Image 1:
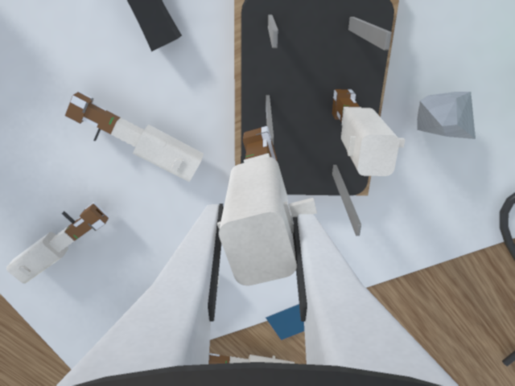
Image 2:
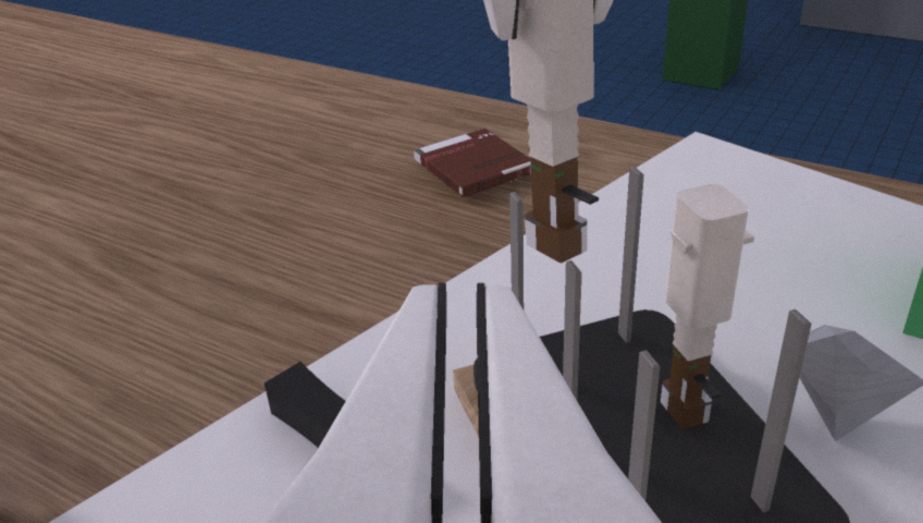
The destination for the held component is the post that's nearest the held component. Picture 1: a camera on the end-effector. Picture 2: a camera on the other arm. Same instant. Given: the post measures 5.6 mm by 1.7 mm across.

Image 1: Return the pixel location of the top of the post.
[271, 144]
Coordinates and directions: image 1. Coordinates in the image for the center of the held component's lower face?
[260, 145]
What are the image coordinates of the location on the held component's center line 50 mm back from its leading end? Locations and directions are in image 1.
[259, 206]
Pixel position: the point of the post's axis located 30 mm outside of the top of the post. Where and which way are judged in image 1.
[274, 179]
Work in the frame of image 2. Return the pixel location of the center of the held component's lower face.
[556, 247]
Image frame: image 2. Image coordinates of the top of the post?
[573, 265]
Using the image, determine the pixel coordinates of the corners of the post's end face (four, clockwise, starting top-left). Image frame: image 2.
[568, 261], [571, 260], [579, 270], [576, 271]
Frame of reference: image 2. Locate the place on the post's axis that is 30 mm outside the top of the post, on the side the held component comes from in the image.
[577, 154]
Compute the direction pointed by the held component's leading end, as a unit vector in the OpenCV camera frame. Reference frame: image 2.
[0.08, 0.86, 0.51]
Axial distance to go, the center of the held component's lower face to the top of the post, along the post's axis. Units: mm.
5 mm
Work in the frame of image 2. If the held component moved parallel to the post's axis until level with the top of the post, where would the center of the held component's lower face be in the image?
[556, 266]
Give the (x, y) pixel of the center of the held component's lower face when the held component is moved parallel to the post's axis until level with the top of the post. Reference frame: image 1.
[260, 140]
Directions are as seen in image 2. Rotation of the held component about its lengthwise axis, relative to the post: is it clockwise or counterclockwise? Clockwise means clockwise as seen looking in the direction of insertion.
counterclockwise
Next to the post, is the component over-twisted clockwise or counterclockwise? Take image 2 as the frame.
counterclockwise
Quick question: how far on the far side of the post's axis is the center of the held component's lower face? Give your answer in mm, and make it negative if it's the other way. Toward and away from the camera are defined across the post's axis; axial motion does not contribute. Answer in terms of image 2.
0
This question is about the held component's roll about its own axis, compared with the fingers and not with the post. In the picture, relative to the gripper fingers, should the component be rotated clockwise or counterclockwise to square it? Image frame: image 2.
It should be rotated clockwise.
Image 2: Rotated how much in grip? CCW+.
+16°
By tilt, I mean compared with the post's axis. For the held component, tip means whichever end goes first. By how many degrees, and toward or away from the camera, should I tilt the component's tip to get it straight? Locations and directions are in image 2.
3 degrees, away from the camera.
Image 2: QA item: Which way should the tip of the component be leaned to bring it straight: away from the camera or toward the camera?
The tip should be leaned 3° away from the camera.
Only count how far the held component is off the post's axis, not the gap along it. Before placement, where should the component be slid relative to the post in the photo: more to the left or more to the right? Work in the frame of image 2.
It should be slid more to the right.
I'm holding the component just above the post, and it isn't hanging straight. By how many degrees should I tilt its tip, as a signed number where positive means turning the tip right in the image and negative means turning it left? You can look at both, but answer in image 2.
-2°
